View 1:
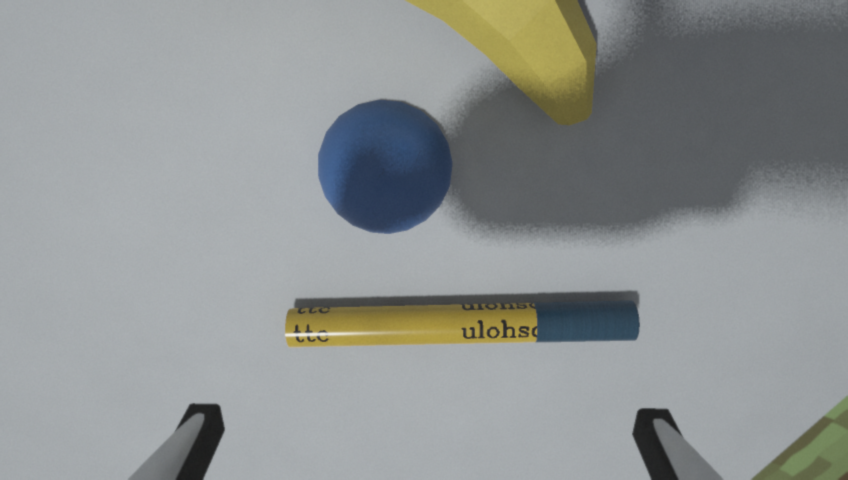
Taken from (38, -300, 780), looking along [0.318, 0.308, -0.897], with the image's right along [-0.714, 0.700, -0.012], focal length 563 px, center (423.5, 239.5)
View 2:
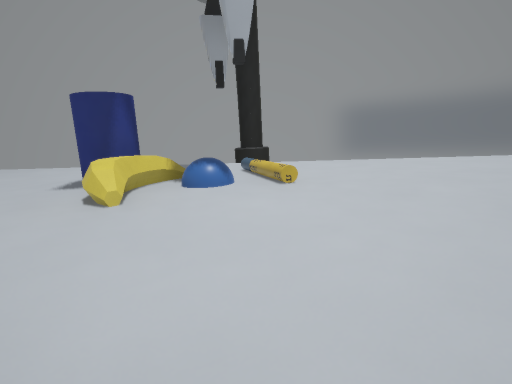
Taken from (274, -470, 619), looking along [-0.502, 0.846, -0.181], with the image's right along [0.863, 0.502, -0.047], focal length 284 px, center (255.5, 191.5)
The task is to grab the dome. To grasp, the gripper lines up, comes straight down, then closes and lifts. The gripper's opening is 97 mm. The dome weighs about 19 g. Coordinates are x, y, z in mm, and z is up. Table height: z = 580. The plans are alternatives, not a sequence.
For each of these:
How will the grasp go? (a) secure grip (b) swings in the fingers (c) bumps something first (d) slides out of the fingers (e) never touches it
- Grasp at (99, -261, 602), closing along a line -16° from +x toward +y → d
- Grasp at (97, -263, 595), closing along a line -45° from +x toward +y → d
